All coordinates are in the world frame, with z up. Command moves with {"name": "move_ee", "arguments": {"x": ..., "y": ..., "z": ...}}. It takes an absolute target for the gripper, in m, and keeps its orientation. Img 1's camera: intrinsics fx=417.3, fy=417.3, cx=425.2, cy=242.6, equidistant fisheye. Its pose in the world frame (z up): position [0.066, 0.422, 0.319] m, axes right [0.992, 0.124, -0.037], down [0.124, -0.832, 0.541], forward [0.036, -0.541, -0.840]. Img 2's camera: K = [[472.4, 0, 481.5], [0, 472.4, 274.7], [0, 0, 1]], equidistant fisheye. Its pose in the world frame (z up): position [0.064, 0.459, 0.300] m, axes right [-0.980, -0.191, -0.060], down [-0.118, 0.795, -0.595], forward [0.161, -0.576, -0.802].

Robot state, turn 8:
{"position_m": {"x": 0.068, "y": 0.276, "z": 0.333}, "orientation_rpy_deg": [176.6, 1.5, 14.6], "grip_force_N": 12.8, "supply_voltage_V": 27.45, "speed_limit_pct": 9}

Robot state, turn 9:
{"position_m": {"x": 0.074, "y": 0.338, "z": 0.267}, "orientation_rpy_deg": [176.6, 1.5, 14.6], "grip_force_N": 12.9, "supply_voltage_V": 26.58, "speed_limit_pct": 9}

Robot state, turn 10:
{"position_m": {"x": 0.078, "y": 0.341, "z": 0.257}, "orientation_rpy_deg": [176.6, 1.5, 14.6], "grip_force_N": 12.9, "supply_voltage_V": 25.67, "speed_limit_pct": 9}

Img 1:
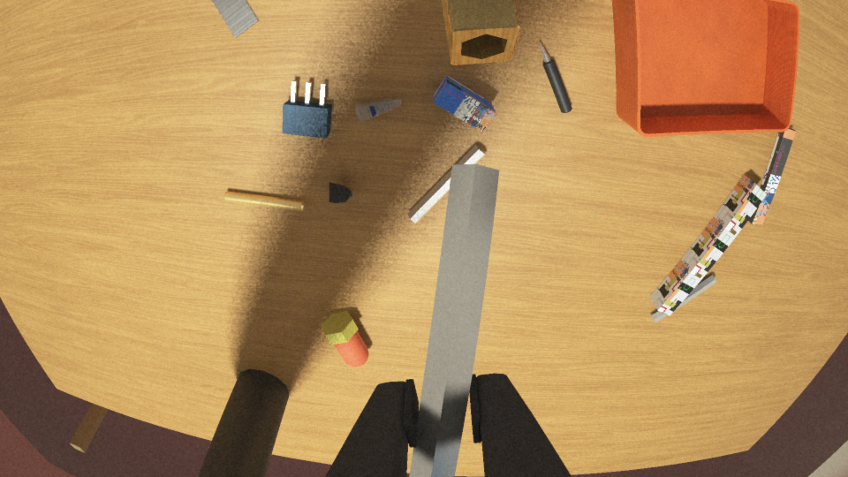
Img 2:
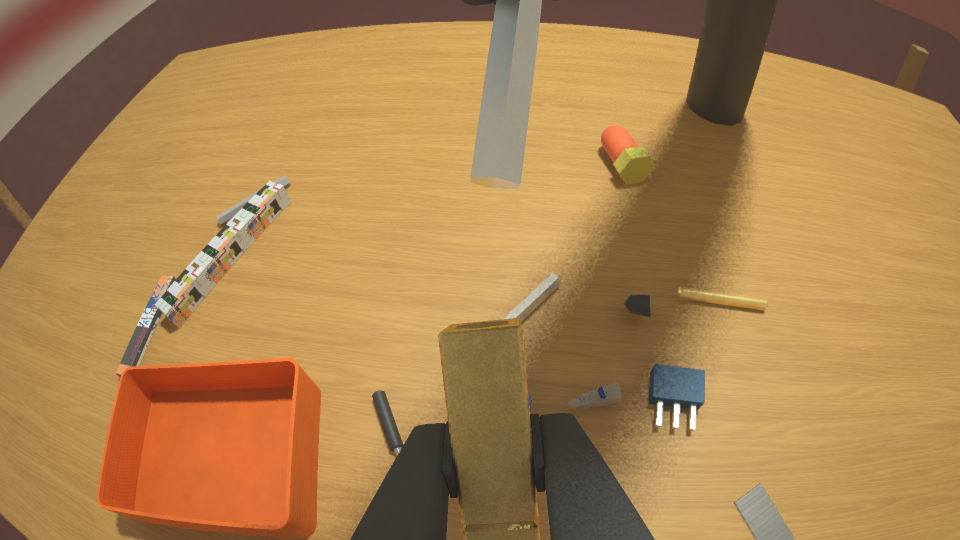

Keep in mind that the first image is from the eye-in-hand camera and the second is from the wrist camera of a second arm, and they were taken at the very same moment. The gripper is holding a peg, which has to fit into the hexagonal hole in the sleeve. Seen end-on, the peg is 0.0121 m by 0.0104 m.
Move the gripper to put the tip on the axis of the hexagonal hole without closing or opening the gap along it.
{"name": "move_ee", "arguments": {"x": 0.083, "y": 0.345, "z": 0.260}}
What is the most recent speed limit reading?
9%
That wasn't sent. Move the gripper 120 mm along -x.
{"name": "move_ee", "arguments": {"x": -0.042, "y": 0.341, "z": 0.257}}
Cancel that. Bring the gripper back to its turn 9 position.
{"name": "move_ee", "arguments": {"x": 0.074, "y": 0.338, "z": 0.267}}
